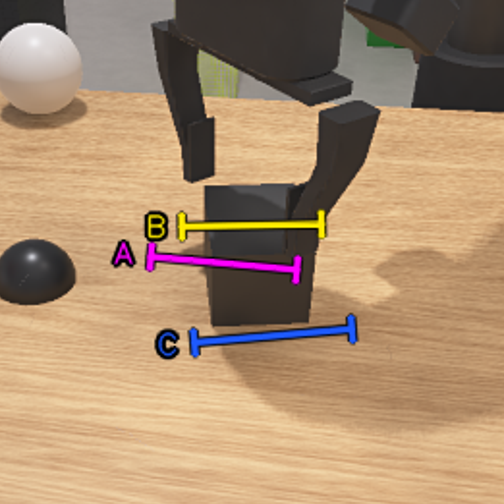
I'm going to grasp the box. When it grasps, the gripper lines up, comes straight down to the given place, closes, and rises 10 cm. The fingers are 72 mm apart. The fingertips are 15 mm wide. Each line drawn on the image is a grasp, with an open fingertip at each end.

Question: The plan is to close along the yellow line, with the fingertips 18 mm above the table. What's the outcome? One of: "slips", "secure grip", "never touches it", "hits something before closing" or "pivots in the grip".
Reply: secure grip
